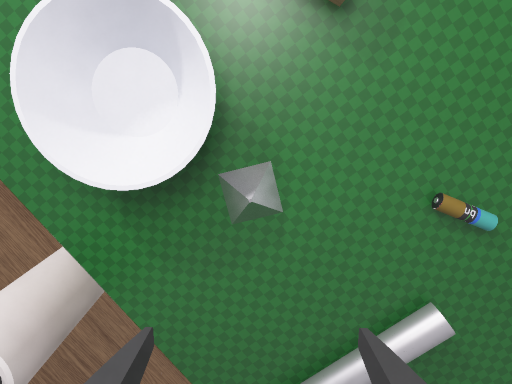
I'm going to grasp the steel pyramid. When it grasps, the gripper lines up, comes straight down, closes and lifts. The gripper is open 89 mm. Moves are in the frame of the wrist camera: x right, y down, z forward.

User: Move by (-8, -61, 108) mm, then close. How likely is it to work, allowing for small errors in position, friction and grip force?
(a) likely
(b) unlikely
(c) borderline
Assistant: b

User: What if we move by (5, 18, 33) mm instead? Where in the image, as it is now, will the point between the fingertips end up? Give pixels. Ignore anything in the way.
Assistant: (266, 344)

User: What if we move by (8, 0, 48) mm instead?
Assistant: (269, 301)
